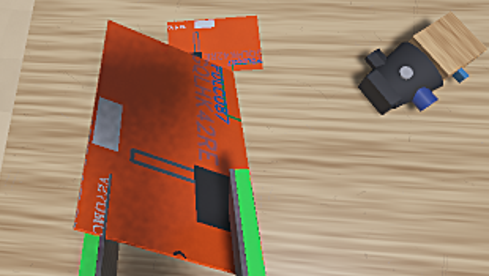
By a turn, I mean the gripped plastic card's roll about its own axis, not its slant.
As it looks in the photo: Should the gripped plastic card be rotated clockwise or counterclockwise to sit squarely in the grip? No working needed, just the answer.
counterclockwise

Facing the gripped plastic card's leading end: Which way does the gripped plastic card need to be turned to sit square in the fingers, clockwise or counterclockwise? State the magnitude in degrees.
clockwise, 31 degrees
